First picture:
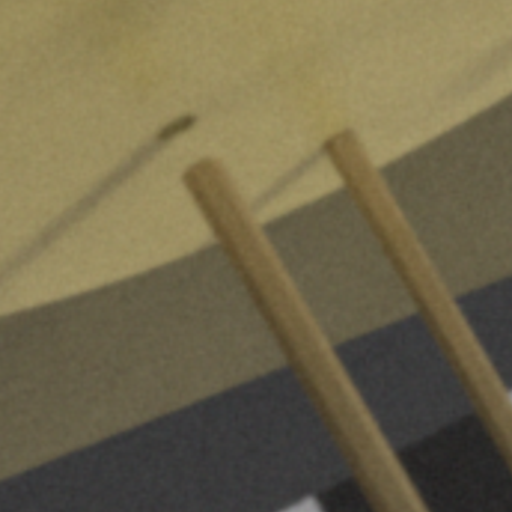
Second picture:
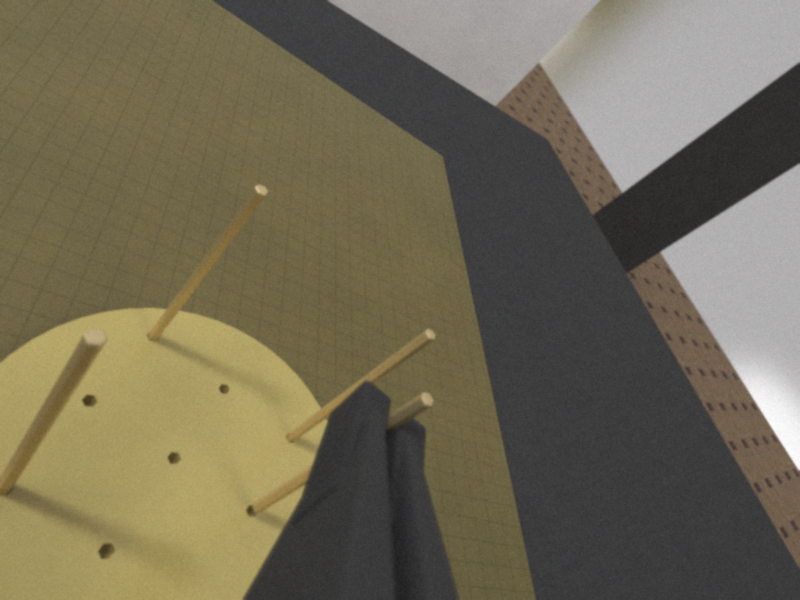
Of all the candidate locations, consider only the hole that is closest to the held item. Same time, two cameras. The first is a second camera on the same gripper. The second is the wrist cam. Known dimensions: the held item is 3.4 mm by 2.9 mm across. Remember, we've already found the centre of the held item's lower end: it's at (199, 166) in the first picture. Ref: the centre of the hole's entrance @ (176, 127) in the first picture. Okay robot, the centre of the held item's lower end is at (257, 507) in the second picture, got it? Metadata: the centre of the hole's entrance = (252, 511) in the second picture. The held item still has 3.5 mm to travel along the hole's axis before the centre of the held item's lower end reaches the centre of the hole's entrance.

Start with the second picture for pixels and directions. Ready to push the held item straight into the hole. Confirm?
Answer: Yes. It's lined up and straight, so push it straight in.

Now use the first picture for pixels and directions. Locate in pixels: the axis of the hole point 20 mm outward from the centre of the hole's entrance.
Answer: (307, 351)

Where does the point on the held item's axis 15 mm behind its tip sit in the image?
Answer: (298, 334)

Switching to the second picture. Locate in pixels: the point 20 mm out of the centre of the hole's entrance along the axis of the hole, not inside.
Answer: (286, 489)

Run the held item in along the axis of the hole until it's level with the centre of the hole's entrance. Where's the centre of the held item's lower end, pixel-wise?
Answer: (251, 511)

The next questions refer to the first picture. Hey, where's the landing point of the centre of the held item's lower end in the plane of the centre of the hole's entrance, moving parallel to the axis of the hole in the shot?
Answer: (176, 126)
